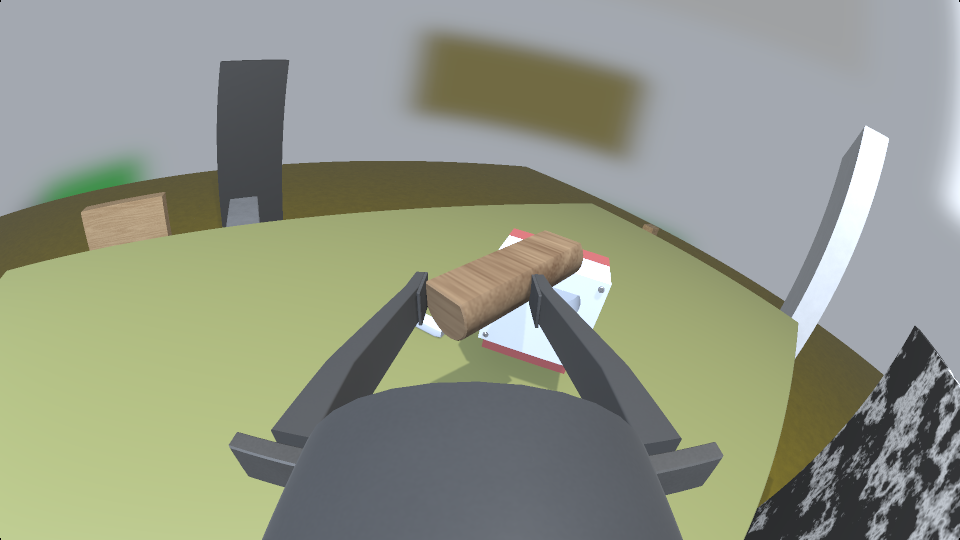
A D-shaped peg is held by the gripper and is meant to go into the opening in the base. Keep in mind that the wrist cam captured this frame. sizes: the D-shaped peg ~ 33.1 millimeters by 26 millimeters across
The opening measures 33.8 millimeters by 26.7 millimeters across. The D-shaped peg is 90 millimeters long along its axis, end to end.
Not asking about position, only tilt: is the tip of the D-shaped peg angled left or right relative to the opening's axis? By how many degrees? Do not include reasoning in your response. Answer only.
Right, 31°
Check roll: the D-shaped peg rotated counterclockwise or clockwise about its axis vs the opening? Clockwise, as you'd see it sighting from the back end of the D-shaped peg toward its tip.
Counterclockwise
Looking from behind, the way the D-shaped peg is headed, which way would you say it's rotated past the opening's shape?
Counterclockwise.
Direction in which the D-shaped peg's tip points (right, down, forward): [0.75, -0.34, 0.56]
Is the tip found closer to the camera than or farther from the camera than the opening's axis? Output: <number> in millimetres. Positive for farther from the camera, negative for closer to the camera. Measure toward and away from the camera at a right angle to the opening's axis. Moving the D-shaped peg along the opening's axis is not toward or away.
-44
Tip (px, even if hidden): (561, 249)
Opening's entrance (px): (557, 301)
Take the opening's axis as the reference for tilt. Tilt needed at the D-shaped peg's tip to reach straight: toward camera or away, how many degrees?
Away, 9°
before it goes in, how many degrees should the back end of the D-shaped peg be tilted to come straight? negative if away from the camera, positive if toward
+9°
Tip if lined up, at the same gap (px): (554, 311)
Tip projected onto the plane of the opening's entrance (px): (563, 242)
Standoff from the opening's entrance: 14 mm
